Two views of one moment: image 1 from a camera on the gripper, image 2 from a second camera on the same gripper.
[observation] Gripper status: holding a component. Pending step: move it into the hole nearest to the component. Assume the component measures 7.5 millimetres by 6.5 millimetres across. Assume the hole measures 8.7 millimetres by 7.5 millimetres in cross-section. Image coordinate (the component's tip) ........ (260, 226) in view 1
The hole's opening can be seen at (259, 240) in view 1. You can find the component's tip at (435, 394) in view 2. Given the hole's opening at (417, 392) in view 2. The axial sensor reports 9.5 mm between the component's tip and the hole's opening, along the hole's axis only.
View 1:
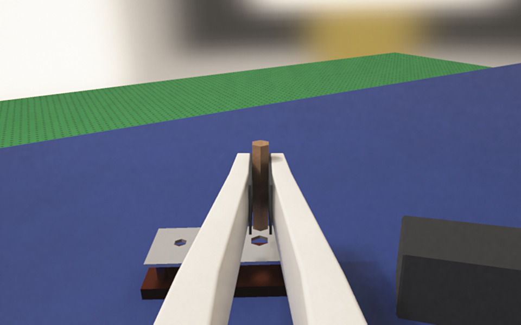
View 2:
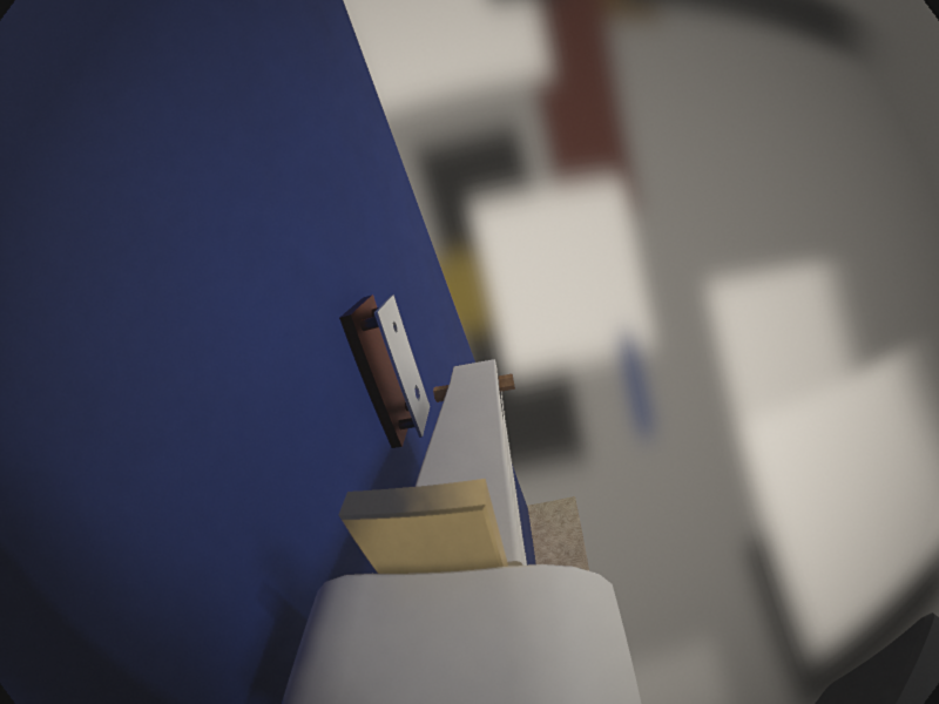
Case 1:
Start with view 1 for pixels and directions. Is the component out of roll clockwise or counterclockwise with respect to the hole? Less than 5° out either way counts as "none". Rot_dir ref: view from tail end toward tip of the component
none
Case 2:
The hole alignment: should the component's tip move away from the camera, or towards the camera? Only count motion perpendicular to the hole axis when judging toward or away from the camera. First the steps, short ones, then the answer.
View 1: tip at (260, 226), hole at (259, 240)
View 2: tip at (435, 394), hole at (417, 392)
Let g be the gap along the axis, d the offset away from view 1's camera, and s the offset to the right in view 1
s ≈ 0.7 mm
In view 1 it looks 5.8 mm out along the axis: 0.84 g + 0.55 d = 5.8
In view 2 it looks 2.5 mm across the axis (down is positive): -0.48 d + 0.88 s = 2.5
Solving: g = 9.5 mm, d = -3.9 mm
Answer: away
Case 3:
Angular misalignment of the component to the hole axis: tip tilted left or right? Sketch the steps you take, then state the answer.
Tip at (260, 226)
30 mm back along its center line: (260, 161)
If it were straight, that would be at (258, 162)
The difference has a component of 2.3 px right
At about 2.49 px/mm, that's 2.3 / 2.49 = 0.9 mm
Its tail end leans asin(0.9 / 30) = 2° that way, so its tip points left
Answer: left
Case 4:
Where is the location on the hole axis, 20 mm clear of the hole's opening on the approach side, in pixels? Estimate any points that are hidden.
(258, 200)
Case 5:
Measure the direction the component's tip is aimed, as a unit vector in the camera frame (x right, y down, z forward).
[0.00, 0.93, 0.38]
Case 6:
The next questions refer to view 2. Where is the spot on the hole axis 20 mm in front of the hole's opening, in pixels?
(456, 385)
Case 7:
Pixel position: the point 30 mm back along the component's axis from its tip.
(497, 384)
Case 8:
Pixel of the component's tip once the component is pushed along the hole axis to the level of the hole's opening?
(416, 398)
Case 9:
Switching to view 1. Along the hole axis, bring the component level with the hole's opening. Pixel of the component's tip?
(261, 245)
